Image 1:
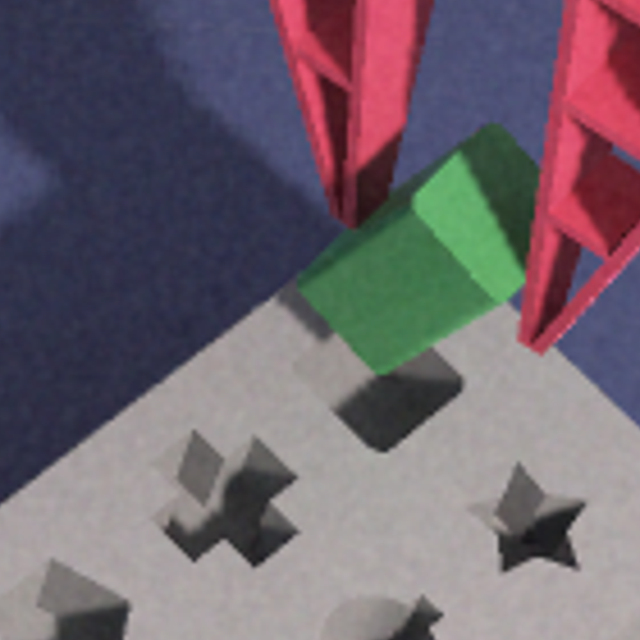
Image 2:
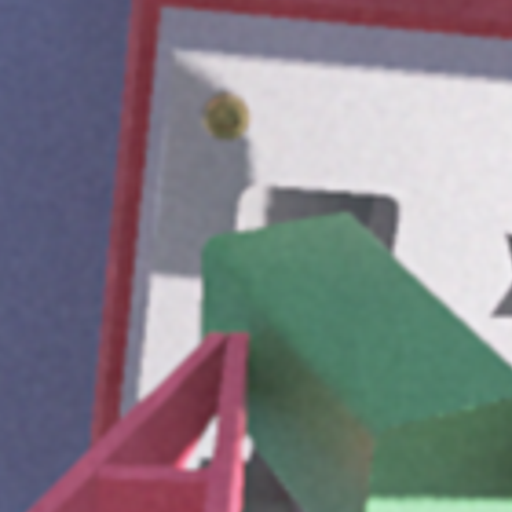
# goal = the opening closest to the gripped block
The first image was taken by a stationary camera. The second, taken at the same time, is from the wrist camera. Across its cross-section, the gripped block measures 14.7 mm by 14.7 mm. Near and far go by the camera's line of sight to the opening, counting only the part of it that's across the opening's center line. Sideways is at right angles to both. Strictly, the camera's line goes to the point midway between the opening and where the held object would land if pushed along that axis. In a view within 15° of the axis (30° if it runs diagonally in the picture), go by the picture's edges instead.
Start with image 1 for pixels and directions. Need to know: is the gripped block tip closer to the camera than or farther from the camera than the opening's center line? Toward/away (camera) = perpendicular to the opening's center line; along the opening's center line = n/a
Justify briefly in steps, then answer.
Image 1: leading end at (376, 290), opening at (378, 375)
Image 2: leading end at (277, 297), opening at (313, 264)
Let g be the gap along the axis, d the offset away from image 1's camera, and s the offset to the right in image 1
s ≈ -4.0 mm
In image 1 it looks 8.6 mm out along the axis: 0.55 g + 0.84 d + 0.01 s = 8.6
In image 2 it looks 1.8 mm out along the axis: 0.44 g - 0.9 d + 0.02 s = 1.8
Solving: g = 10.8 mm, d = 3.2 mm
Answer: farther
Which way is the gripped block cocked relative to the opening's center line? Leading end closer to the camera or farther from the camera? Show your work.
Leading end at (376, 290)
30 mm back along its center line: (493, 214)
If it were straight, that would be at (440, 140)
The difference has a component of 37.2 px closer to the camera
At about 7.75 px/mm, that's 37.2 / 7.75 = 4.8 mm
Its back end leans asin(4.8 / 30) = 9° that way, so its leading end points farther from the camera
Answer: farther
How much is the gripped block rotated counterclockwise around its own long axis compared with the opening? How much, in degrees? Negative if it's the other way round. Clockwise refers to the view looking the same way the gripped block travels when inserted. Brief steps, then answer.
Across its leading end, its midline runs from (332, 241) to (420, 339)
Matched to the opening, that would run from (337, 237) to (416, 343)
So it's rolled about 6° counterclockwise
Answer: 6
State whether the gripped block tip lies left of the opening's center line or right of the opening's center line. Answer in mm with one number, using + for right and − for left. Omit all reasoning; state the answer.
-4.0
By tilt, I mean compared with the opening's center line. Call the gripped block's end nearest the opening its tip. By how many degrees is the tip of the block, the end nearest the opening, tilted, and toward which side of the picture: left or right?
16° to the left
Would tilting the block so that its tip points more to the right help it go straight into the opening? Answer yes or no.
yes
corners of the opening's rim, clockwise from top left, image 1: (285, 365), (377, 294), (471, 384), (380, 458)
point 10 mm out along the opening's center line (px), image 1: (398, 330)
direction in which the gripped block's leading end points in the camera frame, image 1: [-0.39, 0.17, 0.90]
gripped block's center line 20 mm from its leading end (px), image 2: (385, 415)
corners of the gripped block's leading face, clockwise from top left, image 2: (201, 236), (357, 210), (346, 353), (197, 385)
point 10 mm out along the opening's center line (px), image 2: (329, 310)
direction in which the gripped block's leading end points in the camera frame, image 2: [-0.45, -0.45, 0.77]
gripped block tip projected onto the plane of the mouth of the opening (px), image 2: (262, 248)
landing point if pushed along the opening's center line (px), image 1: (356, 339)
